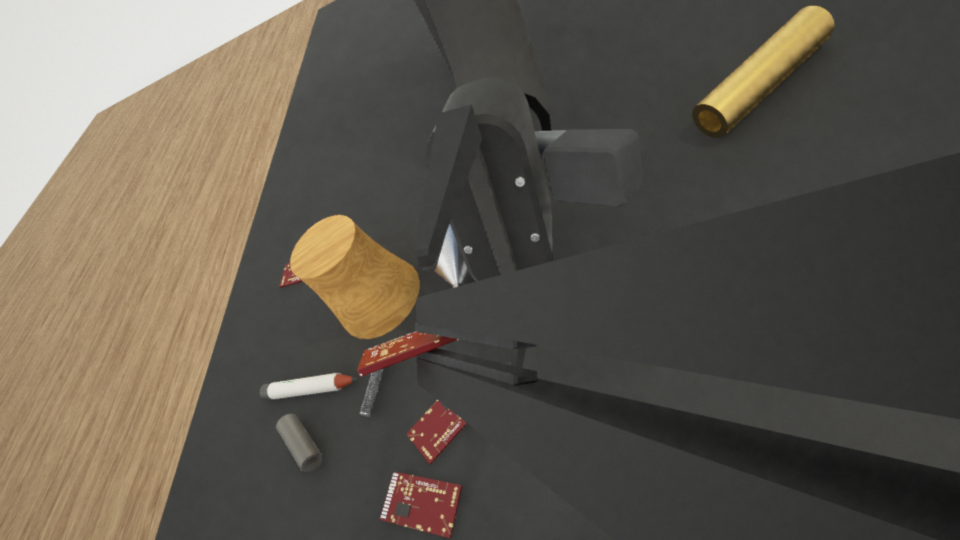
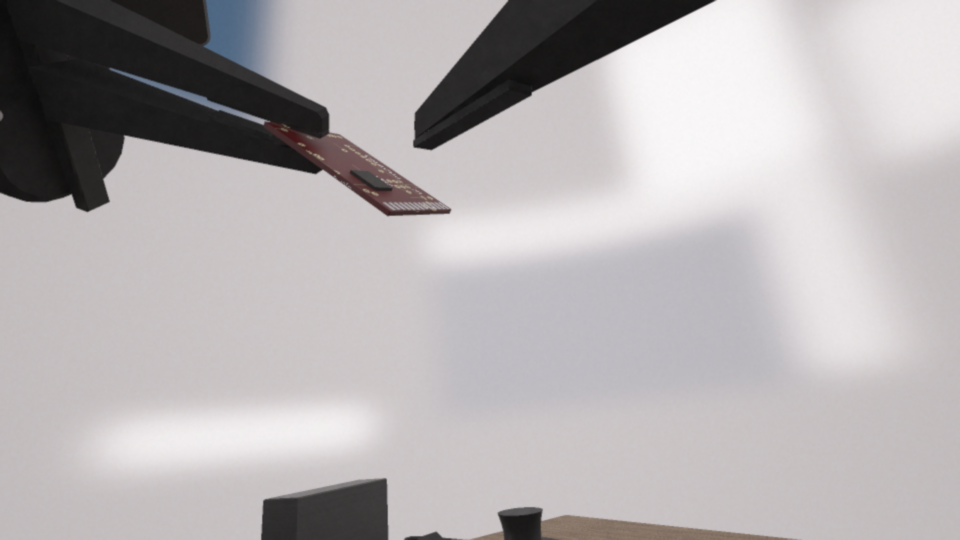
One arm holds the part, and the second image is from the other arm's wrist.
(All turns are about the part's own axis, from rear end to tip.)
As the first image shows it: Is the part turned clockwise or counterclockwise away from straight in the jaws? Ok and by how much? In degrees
Counterclockwise, 18.3 degrees

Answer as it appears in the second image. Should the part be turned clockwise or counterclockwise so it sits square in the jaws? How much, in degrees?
Counterclockwise, 18.3 degrees
